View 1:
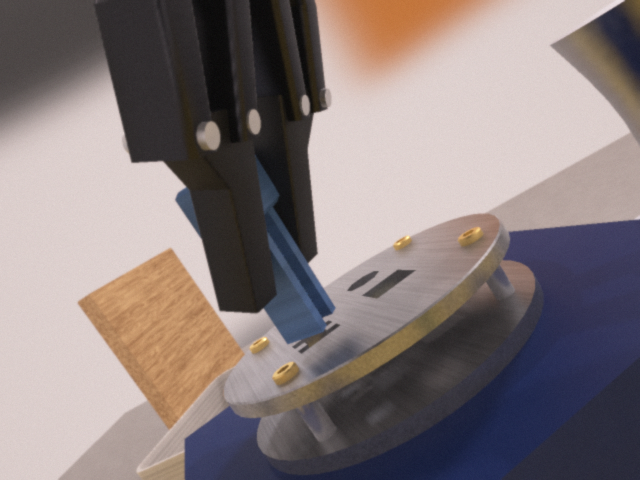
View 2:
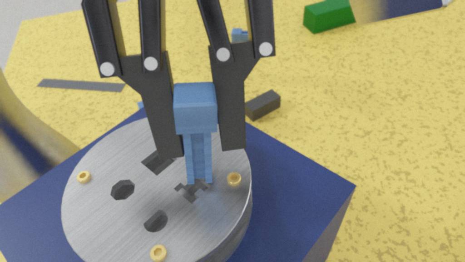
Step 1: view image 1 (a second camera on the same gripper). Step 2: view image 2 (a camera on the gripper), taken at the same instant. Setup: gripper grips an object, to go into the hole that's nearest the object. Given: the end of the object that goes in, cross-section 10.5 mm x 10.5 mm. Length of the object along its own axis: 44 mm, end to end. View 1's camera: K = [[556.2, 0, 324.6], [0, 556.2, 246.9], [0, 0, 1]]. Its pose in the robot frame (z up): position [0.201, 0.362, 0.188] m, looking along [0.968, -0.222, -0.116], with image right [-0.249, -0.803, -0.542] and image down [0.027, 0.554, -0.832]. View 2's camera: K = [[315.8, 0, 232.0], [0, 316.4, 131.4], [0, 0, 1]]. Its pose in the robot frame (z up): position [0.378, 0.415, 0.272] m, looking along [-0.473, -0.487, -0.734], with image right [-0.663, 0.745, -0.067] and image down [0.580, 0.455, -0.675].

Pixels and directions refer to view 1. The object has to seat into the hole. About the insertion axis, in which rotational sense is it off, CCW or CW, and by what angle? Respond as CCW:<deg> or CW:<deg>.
CW:41
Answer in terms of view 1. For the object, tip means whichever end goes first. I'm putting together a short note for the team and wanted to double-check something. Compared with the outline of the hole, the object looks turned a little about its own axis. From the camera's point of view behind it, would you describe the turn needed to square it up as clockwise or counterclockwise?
Counterclockwise
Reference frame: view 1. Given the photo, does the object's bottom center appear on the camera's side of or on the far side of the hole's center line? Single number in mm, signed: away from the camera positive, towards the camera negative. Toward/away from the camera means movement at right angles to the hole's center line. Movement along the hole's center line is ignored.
-5.2
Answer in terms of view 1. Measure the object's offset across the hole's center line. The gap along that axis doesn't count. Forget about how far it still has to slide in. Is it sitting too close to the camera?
Yes
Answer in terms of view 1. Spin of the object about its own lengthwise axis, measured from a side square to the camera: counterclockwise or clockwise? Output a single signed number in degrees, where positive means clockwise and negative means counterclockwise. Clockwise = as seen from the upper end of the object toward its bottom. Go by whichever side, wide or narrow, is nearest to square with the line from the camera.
34
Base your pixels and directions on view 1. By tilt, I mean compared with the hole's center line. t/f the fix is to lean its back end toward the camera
false
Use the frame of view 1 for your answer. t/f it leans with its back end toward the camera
true
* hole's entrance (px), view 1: [315, 336]
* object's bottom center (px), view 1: [312, 325]
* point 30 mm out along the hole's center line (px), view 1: [249, 236]
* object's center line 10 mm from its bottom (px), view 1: [290, 292]
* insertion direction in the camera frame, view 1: [0.54, 0.83, 0.12]
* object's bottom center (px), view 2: [199, 174]
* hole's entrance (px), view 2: [192, 187]
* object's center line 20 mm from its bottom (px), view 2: [197, 141]
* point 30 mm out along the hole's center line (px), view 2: [179, 142]
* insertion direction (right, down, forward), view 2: [0.07, 0.68, 0.73]
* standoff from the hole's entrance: 3.9 mm
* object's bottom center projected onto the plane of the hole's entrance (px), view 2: [200, 179]
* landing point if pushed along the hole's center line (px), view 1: [320, 338]
